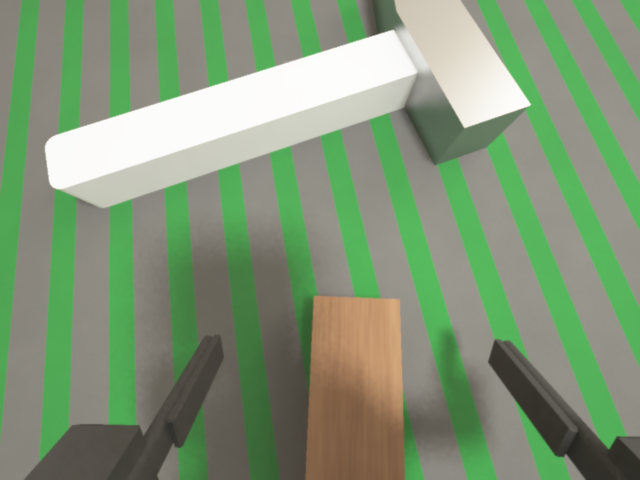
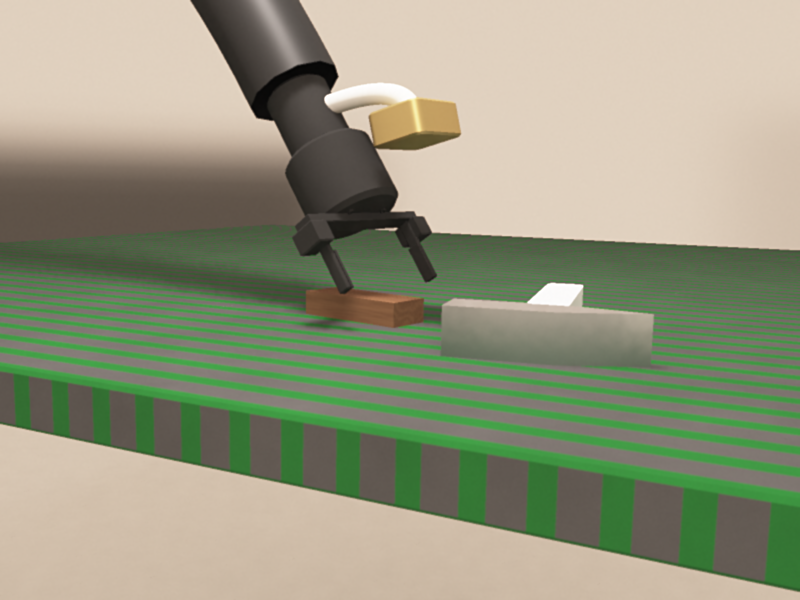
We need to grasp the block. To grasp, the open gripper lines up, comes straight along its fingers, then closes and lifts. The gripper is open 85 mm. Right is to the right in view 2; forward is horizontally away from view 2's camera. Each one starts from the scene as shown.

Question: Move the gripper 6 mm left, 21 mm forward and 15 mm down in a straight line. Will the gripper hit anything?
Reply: No.

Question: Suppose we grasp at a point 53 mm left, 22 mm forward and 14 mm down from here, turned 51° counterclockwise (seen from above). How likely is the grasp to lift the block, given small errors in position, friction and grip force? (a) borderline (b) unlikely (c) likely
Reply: b

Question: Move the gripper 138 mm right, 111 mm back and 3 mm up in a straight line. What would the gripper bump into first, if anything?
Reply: The hammer

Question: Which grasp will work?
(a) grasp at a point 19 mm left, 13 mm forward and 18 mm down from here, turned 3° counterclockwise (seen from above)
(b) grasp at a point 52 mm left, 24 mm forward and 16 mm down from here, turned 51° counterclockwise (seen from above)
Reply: (a)

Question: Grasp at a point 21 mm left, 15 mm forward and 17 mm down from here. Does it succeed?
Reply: Yes.

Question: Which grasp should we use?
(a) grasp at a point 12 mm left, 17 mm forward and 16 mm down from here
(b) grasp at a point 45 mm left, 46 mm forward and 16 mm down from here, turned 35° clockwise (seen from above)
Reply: (a)

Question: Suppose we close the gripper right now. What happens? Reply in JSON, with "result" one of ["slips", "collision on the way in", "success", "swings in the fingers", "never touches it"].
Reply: {"result": "never touches it"}

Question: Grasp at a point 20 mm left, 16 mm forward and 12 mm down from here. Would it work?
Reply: Yes.

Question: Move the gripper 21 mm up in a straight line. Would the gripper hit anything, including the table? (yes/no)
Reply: no

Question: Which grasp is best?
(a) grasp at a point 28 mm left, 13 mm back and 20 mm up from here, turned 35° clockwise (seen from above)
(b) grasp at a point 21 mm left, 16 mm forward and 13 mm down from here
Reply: (b)
